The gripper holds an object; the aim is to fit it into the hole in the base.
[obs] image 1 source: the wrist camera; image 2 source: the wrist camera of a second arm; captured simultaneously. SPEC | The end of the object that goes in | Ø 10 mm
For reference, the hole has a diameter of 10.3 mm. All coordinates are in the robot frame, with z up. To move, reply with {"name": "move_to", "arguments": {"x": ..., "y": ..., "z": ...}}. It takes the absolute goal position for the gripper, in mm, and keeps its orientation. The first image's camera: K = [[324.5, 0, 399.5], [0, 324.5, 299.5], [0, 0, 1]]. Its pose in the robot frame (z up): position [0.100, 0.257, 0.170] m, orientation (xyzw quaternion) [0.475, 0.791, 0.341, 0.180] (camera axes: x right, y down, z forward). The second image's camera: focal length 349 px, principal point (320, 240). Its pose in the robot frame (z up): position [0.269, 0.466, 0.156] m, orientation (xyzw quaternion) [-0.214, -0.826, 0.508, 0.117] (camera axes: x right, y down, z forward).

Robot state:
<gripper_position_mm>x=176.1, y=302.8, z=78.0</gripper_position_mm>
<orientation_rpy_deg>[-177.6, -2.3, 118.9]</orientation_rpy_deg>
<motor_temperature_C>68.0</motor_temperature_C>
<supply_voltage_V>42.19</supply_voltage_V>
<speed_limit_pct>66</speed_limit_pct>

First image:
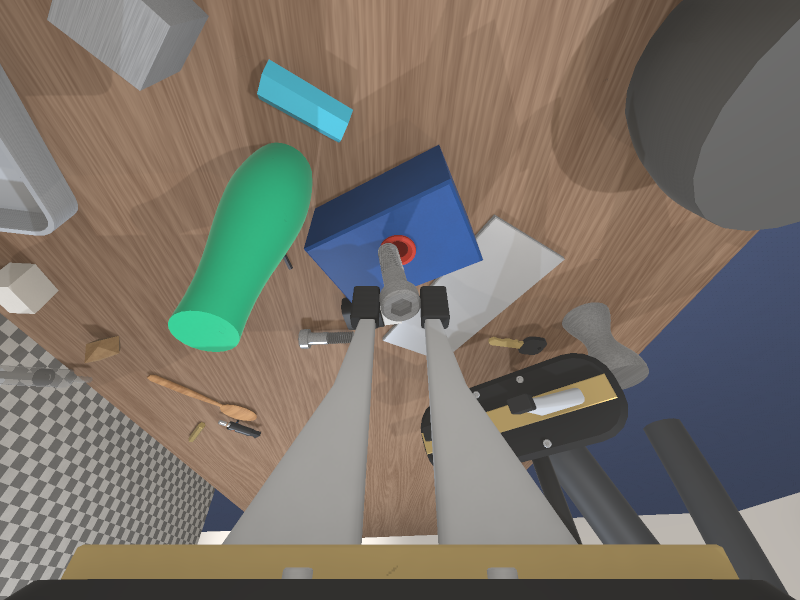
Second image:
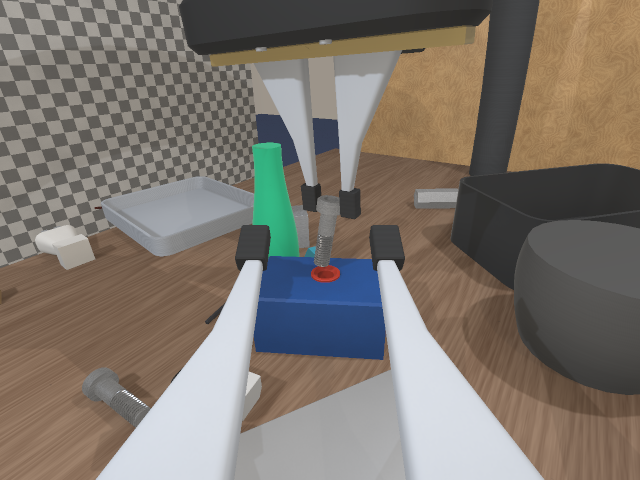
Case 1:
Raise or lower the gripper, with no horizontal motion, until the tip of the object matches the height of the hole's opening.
{"name": "move_to", "arguments": {"x": 176.1, "y": 302.8, "z": 74.6}}
